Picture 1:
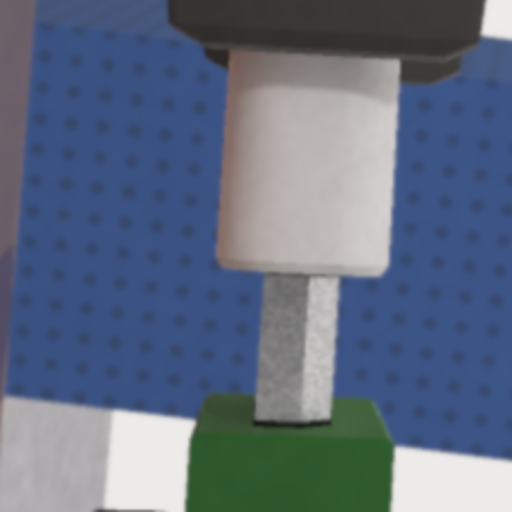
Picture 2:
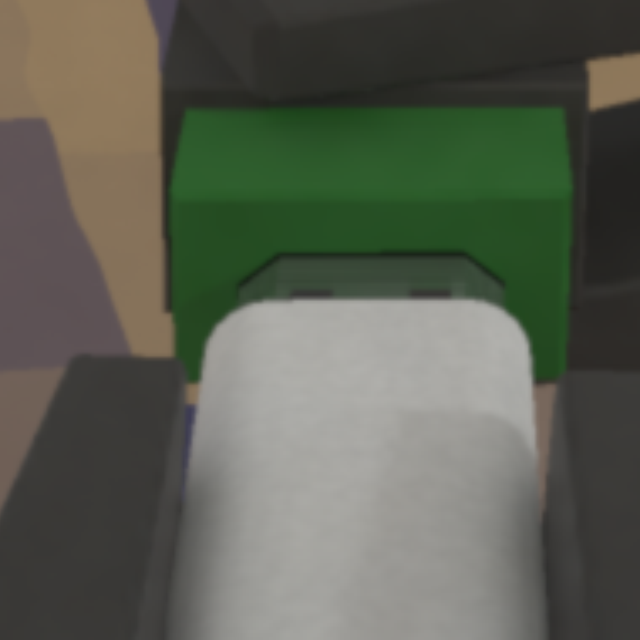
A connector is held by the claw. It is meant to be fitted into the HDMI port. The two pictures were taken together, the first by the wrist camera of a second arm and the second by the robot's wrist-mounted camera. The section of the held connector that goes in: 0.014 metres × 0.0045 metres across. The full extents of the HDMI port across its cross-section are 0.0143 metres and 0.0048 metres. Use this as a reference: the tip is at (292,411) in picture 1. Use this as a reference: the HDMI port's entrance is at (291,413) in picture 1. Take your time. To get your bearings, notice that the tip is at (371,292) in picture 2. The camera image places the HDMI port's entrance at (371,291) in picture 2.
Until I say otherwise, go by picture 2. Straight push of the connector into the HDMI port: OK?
Yes. It's lined up and straight, so guide it straight in.
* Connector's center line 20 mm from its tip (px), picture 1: (311,96)
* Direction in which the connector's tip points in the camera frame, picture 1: [-0.05, 1.00, -0.08]
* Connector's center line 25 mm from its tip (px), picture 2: (360,582)
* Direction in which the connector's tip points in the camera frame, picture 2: [-0.09, -0.31, 0.94]
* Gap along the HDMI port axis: 0.2 mm
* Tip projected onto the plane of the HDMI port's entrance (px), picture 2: (372,291)
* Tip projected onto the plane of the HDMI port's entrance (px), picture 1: (291,413)
